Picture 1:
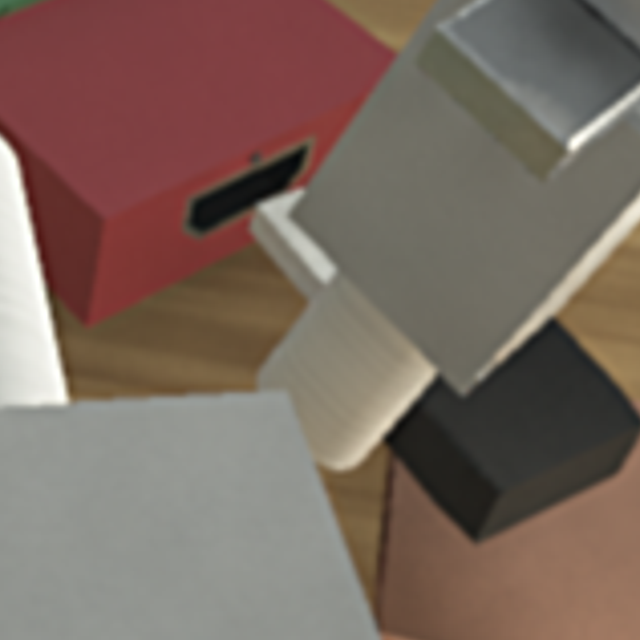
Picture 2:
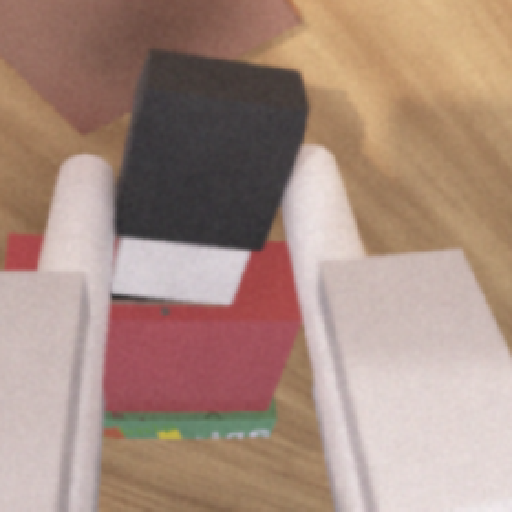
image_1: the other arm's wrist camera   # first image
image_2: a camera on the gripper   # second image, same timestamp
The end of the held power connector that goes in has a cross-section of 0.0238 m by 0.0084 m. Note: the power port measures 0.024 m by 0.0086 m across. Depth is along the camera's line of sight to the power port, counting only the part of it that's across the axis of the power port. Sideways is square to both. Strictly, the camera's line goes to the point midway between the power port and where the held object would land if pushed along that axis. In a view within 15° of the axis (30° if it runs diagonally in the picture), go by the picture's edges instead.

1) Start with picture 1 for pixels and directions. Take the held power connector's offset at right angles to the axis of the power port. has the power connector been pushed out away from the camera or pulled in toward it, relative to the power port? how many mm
pulled in toward the camera, 6.3 mm
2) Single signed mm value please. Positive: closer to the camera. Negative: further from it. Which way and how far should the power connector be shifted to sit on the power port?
-6.3
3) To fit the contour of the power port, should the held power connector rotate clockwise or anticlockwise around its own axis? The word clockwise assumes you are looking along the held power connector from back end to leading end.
anticlockwise
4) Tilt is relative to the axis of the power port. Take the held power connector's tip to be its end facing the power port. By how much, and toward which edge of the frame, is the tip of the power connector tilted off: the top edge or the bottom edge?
8° toward the top edge
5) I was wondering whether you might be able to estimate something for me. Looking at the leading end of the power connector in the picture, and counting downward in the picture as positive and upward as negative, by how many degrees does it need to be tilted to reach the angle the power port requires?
+8°
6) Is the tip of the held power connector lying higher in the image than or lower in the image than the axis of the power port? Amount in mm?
higher, 5.5 mm
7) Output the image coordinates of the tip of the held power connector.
(313, 200)
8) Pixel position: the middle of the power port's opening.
(247, 191)
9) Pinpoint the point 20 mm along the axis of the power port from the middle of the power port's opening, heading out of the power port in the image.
(342, 275)
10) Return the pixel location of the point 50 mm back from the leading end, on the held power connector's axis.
(554, 474)
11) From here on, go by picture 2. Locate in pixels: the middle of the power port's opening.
(163, 284)
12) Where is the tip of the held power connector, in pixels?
(170, 284)
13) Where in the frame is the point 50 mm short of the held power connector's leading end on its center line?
(226, 86)
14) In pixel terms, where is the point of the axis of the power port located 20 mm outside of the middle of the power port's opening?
(172, 227)
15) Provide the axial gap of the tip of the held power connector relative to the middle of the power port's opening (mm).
12.2 mm
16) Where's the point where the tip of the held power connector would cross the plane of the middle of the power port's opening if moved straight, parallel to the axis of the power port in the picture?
(165, 316)
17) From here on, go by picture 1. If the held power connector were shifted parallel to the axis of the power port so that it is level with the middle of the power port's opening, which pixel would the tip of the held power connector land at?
(255, 150)
